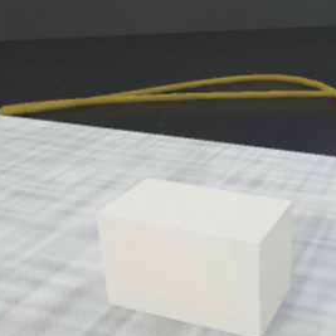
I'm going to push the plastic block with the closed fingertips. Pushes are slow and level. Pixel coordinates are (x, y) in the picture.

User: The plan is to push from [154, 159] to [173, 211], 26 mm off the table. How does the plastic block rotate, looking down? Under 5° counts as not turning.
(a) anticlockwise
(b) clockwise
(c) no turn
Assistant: a

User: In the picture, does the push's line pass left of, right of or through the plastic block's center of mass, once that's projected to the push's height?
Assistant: Left of it

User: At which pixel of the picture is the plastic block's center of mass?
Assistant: [199, 252]

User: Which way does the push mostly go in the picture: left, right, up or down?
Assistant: down
